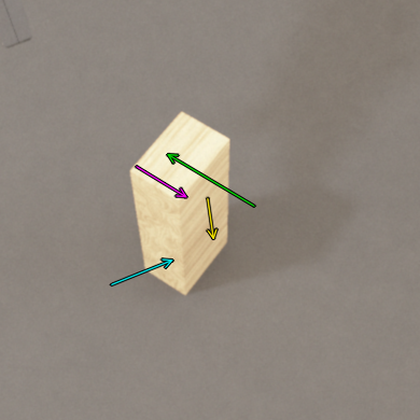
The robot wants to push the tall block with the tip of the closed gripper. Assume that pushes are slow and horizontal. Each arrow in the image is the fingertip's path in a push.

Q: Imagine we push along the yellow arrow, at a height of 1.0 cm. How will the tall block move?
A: It slides, and turns clockwise by about 20° (seen from above).
